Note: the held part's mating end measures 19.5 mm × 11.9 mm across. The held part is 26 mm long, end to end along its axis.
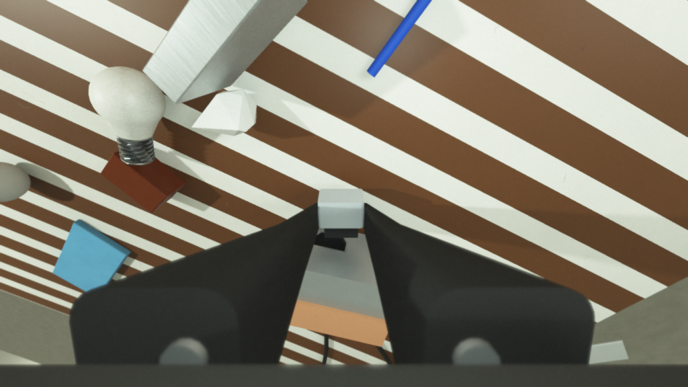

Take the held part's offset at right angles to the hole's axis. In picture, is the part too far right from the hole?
Yes
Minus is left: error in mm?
6 mm
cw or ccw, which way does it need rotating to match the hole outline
cw
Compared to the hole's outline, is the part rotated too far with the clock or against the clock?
against
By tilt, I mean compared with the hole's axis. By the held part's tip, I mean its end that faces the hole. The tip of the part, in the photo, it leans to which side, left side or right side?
right
